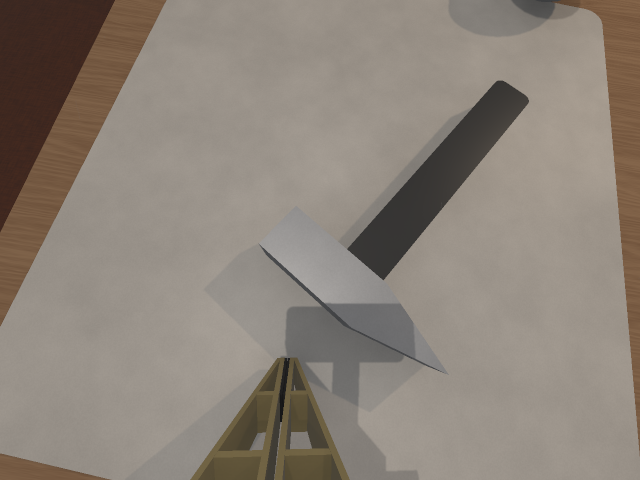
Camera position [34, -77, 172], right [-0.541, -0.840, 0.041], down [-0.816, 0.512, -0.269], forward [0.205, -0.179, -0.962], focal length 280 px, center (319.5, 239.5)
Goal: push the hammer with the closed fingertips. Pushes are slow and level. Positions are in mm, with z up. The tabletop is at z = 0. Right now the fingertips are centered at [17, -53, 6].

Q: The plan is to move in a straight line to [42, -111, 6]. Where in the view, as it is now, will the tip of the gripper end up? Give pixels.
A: [349, 274]

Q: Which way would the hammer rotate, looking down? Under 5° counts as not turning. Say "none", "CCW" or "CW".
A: none

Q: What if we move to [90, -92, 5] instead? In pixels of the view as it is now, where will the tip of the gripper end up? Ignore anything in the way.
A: [280, 226]

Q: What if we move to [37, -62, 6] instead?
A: [283, 327]
